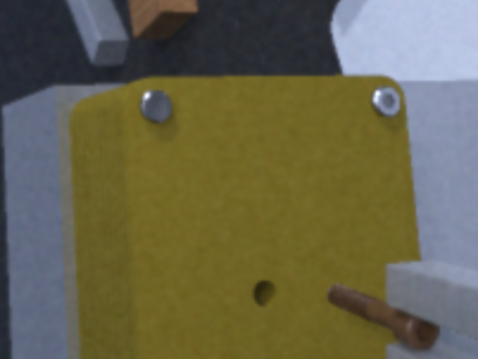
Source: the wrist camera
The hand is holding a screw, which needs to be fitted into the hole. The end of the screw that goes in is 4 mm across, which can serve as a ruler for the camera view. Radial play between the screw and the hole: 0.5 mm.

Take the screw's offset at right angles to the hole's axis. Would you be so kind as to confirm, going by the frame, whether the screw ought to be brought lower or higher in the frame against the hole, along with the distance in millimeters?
Lower, 1.8 mm
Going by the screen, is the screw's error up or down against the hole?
The error is up on the screen.
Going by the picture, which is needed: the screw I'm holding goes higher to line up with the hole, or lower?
lower
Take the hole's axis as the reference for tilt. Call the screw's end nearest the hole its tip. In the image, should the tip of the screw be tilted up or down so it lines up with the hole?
down
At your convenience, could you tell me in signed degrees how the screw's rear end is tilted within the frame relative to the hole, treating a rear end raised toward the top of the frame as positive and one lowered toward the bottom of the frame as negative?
-8°
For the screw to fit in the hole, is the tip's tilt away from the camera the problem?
No
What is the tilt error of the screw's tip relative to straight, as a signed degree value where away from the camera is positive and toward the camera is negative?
-2°
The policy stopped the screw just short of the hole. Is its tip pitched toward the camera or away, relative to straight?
Its tip is pitched toward the camera.
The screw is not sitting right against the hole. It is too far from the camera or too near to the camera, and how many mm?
Too far from the camera, by 6.2 mm.
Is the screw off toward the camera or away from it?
away
